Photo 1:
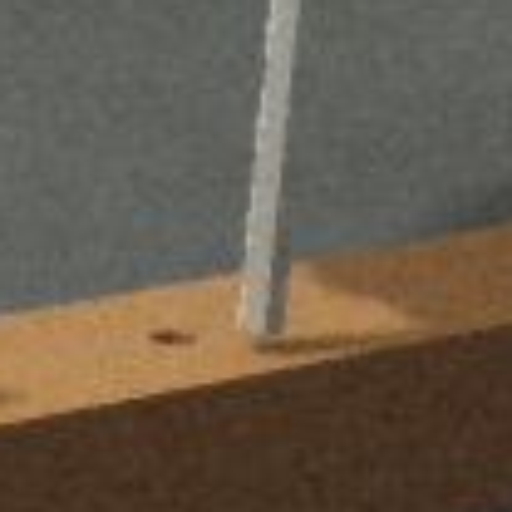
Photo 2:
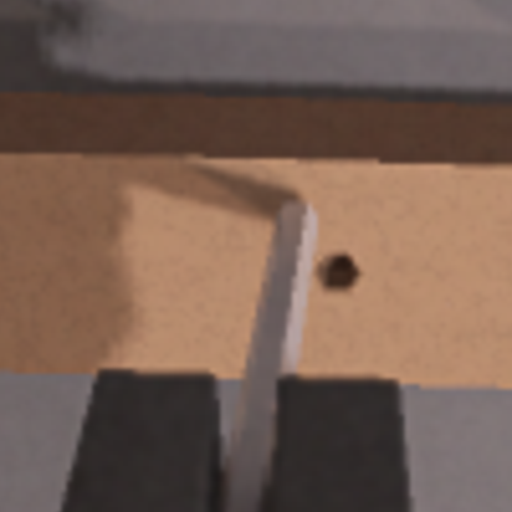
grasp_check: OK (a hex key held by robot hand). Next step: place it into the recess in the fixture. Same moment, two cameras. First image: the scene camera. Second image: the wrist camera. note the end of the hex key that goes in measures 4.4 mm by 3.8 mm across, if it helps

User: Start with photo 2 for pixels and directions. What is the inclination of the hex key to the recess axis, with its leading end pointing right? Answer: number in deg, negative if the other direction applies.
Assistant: 1

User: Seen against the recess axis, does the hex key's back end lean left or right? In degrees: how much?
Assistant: 1 degree left

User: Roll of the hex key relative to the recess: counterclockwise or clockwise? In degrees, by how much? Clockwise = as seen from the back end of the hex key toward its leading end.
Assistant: Hard to tell from this view: probably between 26 degrees clockwise and 6 degrees counterclockwise. A closer look or another angle would help.

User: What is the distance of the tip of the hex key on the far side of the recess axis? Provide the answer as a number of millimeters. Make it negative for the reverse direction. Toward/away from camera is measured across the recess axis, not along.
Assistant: -6.7

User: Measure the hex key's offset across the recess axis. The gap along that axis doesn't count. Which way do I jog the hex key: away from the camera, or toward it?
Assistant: away

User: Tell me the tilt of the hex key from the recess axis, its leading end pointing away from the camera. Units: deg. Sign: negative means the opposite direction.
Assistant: 3

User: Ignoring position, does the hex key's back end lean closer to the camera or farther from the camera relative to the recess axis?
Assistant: closer
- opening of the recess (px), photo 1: (176, 336)
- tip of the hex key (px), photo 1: (260, 330)
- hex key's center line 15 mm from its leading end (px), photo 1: (276, 172)
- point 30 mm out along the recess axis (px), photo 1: (193, 16)
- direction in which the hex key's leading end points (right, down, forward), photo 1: [-0.14, 0.97, 0.21]
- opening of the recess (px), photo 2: (336, 273)
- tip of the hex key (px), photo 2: (297, 217)
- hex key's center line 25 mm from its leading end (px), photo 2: (279, 319)
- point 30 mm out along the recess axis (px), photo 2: (326, 420)
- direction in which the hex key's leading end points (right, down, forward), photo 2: [0.00, -0.45, 0.89]
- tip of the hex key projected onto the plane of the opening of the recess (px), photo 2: (298, 210)
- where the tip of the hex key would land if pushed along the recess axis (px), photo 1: (259, 349)

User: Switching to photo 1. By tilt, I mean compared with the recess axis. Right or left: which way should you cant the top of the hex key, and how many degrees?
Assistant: Left, 2 degrees
